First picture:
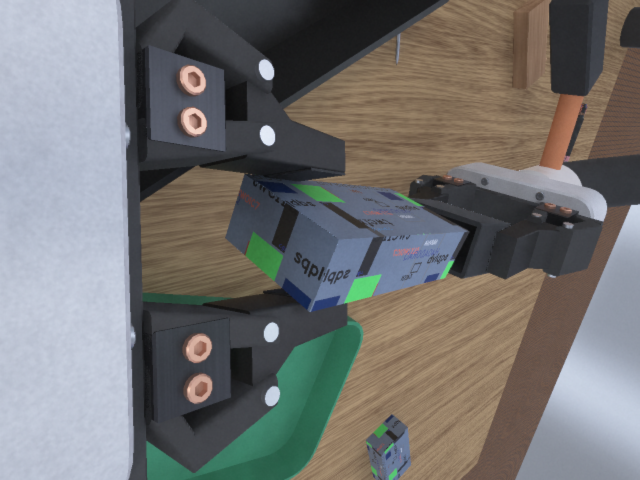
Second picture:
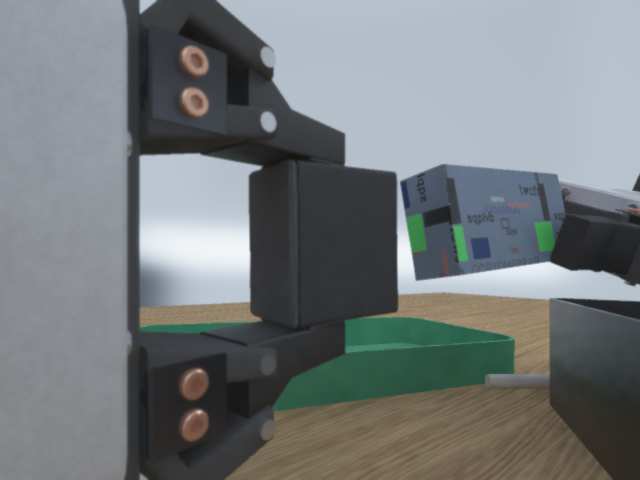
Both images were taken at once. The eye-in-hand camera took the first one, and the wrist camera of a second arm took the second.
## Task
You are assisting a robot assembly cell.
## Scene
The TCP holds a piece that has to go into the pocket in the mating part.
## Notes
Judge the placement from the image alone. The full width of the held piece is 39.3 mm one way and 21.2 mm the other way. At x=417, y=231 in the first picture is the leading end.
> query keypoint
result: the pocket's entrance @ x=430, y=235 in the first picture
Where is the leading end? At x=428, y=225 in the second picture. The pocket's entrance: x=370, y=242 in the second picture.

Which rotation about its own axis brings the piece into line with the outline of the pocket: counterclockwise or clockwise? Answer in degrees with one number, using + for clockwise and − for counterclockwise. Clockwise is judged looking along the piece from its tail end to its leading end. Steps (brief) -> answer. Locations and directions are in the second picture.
Across its leading end, its midline runs from x=419, y=172 to x=437, y=278
Matched to the pocket, that would run from x=426, y=170 to x=430, y=278
So it's rolled about 10° clockwise
So: -10

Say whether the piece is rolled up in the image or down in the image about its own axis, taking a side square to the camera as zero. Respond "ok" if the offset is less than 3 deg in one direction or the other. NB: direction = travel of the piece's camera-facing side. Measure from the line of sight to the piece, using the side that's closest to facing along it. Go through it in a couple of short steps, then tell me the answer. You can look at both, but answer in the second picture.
Across its leading end, its midline runs from x=419, y=172 to x=437, y=278
Square to the camera, that would run from x=426, y=170 to x=429, y=278
So it's rolled about 10° up in the image
So: up

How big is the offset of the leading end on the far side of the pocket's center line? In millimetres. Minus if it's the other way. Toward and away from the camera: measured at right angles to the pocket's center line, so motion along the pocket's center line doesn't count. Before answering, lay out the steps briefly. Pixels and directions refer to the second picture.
The second picture: leading end at x=428, y=225, pocket at x=370, y=242
The first picture: leading end at x=417, y=231, pocket at x=430, y=235
Let g be the gap along the axis, d the offset away from the second picture's camera, and s the offset downward in the second picture
s ≈ -6.0 mm
In the second picture it looks 21.0 mm out along the axis: 0.76 g - 0.66 d - 0.02 s = 21.0
In the first picture it looks -1.9 mm across the axis (down is positive): 0.94 d - 0.34 s = -1.9
Solving: g = 23.8 mm, d = -4.2 mm
So: -4.2

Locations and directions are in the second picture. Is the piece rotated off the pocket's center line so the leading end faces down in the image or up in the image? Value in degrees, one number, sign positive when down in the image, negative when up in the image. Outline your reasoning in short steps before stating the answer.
Leading end at x=428, y=225
50 mm back along its center line: x=506, y=222
If it were straight, that would be at x=506, y=226
The difference has a component of 4.1 px up in the image
At about 2.31 px/mm, that's 4.1 / 2.31 = 1.8 mm
Its tail end leans asin(1.8 / 50) = 2° that way, so its leading end points down in the image
So: +2

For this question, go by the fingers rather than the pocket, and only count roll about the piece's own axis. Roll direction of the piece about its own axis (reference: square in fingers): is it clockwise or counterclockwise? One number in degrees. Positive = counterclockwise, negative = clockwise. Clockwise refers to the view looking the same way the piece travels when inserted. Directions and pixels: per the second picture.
-29
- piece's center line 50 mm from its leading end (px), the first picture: x=344, y=235
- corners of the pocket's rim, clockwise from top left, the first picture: x=401, y=201, x=477, y=226, x=461, y=273, x=389, y=243
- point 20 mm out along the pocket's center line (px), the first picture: x=407, y=236
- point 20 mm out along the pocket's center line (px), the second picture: x=411, y=241
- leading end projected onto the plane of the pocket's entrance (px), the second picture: x=378, y=224
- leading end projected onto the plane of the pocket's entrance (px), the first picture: x=443, y=231

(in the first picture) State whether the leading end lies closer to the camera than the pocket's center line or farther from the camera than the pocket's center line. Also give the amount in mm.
closer, 7.0 mm

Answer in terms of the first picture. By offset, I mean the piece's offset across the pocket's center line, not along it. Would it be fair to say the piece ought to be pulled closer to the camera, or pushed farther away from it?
pushed
